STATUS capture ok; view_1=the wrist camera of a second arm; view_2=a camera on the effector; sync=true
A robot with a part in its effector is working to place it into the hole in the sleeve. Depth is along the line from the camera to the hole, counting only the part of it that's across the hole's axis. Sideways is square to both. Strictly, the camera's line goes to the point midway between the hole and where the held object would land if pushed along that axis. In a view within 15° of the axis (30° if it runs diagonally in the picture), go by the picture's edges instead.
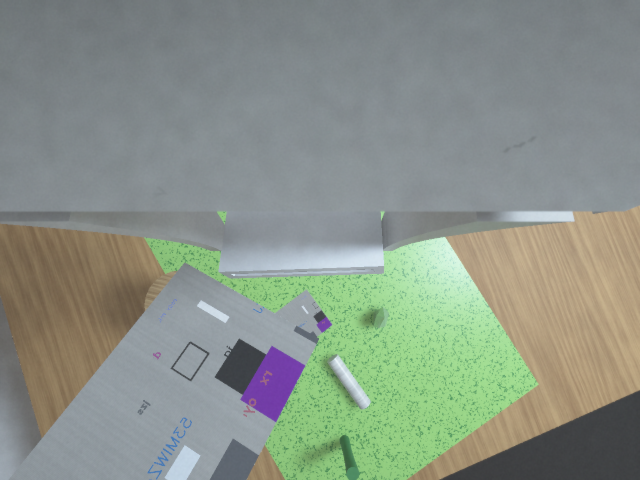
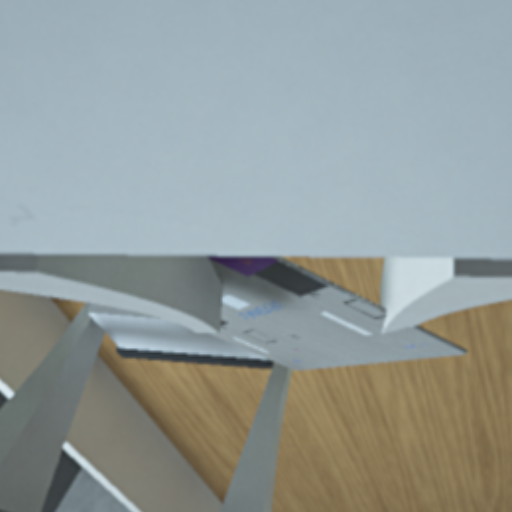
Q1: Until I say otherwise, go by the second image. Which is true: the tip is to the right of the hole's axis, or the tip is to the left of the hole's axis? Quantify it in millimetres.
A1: right, 4.6 mm

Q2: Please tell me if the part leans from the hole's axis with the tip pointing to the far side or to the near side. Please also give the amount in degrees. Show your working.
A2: Tip at [218, 336]
50 mm back along its center line: [278, 317]
If it were straight, that would be at [186, 261]
The difference has a component of 77.5 px to the near side
At about 4.02 px/mm, that's 77.5 / 4.02 = 19.3 mm
Its rear end leans asin(19.3 / 50) = 23° that way, so its tip points to the far side
Final answer: far side, 23°

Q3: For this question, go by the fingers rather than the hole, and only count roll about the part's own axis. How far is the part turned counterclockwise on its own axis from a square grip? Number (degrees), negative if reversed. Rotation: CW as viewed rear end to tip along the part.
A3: -20

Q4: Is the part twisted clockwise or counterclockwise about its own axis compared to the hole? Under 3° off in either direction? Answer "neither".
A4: clockwise

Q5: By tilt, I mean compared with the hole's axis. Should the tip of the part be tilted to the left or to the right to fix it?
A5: The tip should be tilted to the right.

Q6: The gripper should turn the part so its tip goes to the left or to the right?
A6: So the tip goes to the right.

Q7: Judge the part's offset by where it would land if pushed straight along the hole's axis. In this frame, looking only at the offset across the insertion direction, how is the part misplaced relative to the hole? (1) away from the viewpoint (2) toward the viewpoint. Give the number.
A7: 2

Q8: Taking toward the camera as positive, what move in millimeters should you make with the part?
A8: -19.2 mm

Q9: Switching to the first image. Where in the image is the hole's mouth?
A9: [300, 272]

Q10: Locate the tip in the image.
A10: [249, 299]

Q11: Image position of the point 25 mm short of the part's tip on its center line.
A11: [203, 368]

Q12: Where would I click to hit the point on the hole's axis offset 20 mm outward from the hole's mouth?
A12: [298, 325]

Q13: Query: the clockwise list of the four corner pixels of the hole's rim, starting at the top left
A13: [233, 274], [371, 269], [371, 271], [236, 275]

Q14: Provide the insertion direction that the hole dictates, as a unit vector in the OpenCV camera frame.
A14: [0.01, -0.93, 0.36]

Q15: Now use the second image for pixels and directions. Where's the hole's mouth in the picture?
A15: [187, 306]

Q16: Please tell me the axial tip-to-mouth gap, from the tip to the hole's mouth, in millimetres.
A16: 12.6 mm

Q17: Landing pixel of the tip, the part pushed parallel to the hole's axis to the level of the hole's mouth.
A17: [224, 349]

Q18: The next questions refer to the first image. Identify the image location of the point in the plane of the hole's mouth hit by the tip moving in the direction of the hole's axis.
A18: [253, 263]

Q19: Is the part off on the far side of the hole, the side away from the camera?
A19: No

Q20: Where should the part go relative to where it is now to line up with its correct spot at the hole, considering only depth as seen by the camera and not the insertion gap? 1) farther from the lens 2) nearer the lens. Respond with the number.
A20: 1

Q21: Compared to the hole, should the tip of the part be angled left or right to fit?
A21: Left.
